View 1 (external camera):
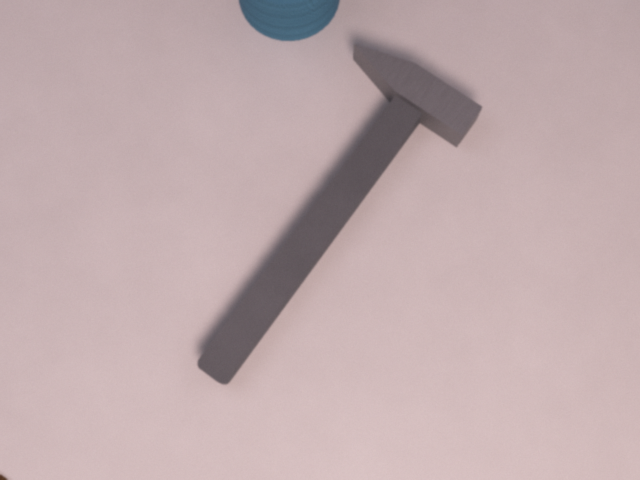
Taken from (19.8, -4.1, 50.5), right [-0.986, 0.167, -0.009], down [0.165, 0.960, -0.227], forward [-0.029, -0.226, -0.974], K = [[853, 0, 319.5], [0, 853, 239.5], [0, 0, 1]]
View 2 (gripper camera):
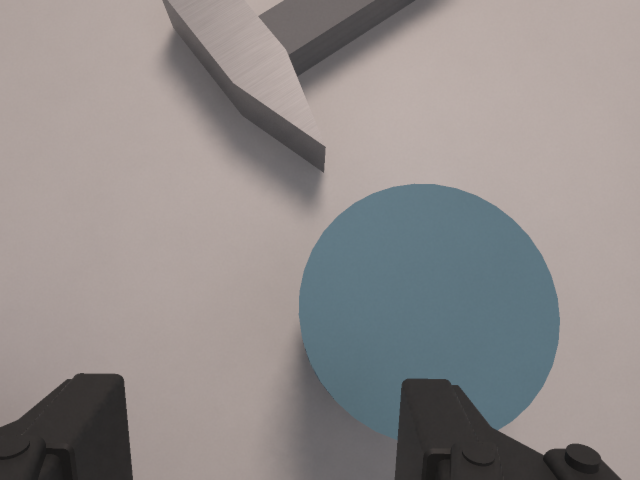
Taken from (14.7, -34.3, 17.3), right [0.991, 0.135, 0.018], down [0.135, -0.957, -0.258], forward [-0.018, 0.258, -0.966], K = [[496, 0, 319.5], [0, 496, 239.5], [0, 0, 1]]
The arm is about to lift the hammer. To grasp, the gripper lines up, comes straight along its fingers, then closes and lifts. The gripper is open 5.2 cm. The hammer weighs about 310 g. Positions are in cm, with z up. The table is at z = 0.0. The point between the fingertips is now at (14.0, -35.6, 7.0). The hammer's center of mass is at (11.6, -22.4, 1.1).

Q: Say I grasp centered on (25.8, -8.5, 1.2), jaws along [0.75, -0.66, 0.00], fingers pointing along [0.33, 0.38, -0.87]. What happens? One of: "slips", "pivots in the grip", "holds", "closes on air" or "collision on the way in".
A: pivots in the grip
